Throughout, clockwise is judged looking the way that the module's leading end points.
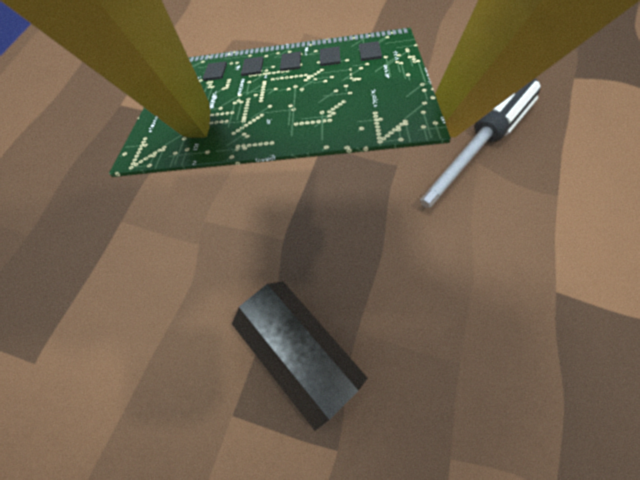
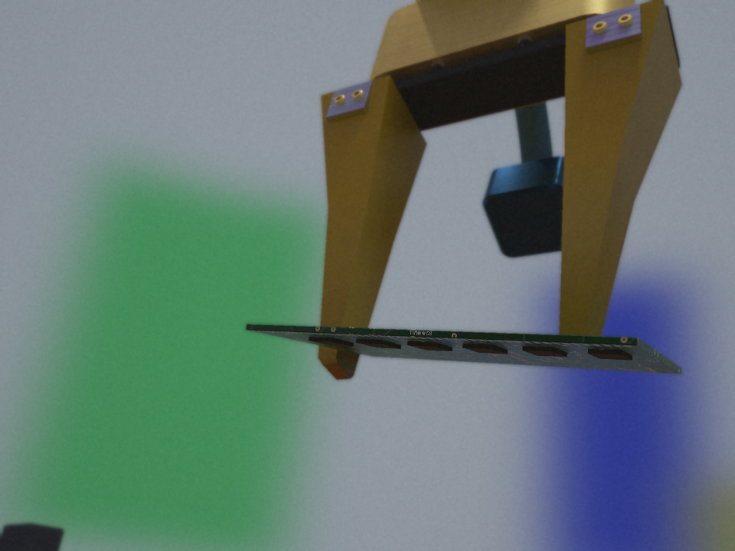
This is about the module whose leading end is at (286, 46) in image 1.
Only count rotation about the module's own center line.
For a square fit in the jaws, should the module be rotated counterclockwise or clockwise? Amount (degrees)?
clockwise, 7 deg
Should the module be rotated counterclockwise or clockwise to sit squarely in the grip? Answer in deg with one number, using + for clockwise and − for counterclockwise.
7
